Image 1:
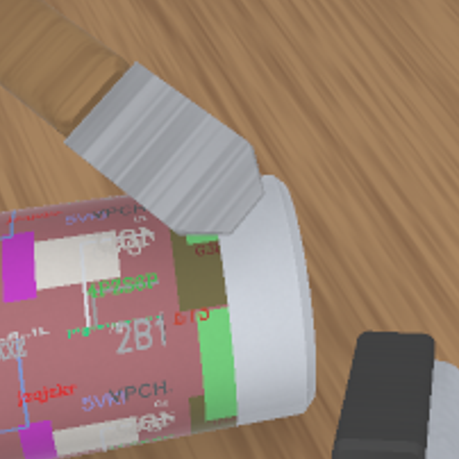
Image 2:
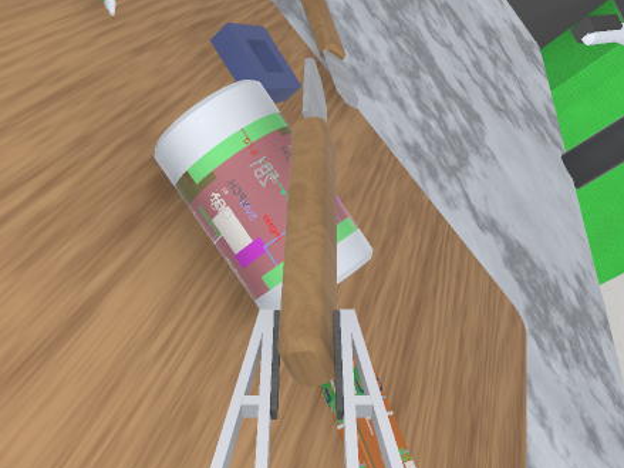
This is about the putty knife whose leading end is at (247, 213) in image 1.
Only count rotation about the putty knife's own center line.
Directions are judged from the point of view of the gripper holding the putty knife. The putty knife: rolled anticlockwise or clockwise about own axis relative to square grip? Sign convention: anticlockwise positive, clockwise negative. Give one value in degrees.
17
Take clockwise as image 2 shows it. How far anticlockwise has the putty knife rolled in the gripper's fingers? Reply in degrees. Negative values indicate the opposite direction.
17
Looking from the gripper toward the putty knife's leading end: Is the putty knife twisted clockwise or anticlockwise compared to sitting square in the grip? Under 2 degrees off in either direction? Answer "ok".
anticlockwise
